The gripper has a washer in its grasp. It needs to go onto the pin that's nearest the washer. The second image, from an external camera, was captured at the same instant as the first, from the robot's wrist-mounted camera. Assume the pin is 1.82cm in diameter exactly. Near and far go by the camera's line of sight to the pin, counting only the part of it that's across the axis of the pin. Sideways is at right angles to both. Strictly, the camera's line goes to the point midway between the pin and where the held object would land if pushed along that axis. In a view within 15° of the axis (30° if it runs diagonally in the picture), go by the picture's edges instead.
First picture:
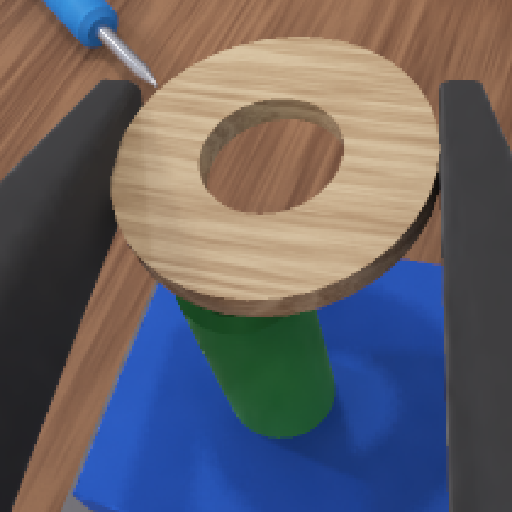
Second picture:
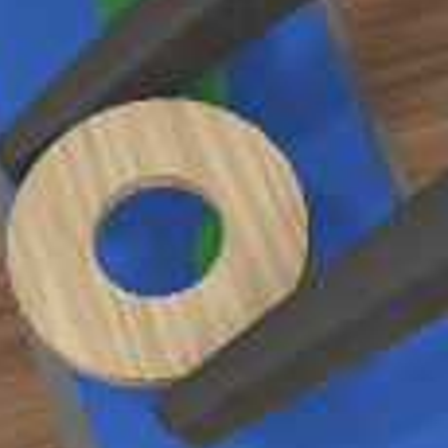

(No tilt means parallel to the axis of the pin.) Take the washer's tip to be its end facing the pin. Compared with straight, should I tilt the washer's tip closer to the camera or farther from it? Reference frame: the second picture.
Closer to the camera.

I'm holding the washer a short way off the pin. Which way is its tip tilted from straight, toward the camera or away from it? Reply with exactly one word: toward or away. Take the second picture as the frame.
away

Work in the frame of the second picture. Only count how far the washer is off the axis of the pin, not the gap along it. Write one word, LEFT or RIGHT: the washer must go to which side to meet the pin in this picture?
RIGHT

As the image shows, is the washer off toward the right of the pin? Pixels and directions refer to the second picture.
No
